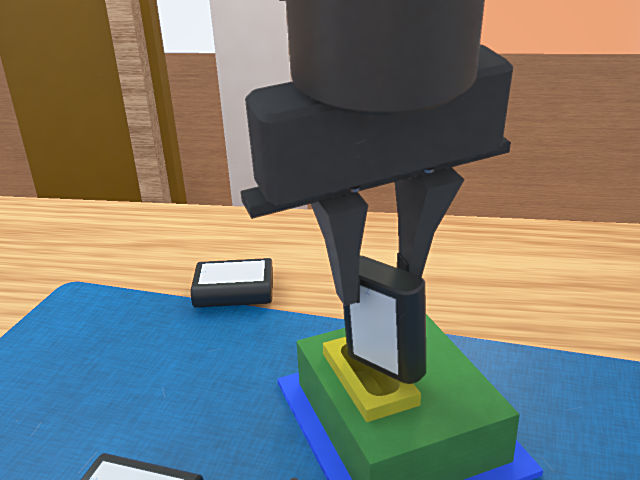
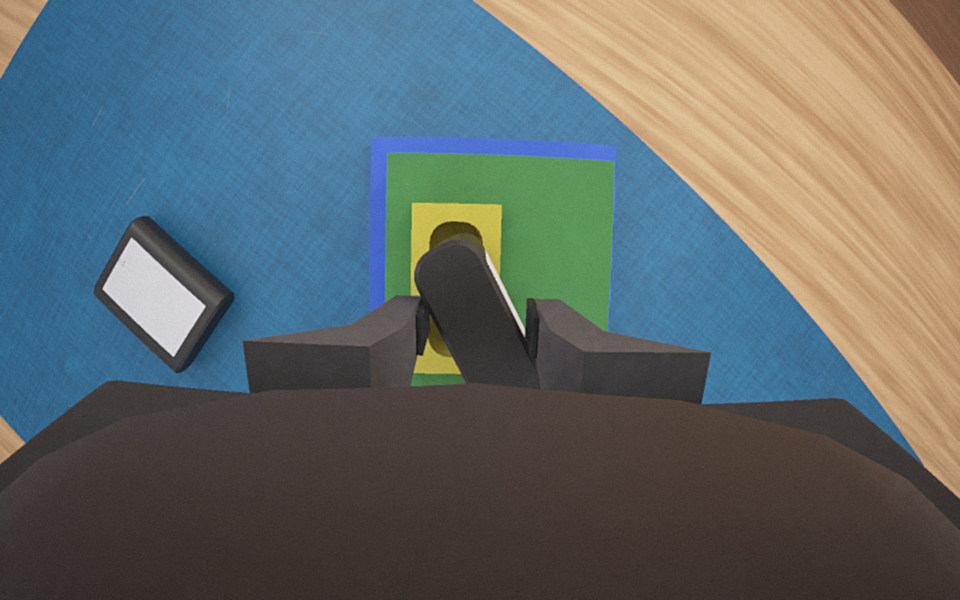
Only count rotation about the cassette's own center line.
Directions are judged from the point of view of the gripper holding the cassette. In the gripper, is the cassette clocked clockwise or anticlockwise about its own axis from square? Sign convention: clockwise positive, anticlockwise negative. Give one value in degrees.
-28

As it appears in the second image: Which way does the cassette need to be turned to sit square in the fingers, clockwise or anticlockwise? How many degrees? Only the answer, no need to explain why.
28° clockwise

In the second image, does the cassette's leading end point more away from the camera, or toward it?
away

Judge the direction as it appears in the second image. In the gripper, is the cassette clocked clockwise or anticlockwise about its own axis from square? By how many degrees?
28° anticlockwise

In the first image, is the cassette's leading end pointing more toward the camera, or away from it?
away
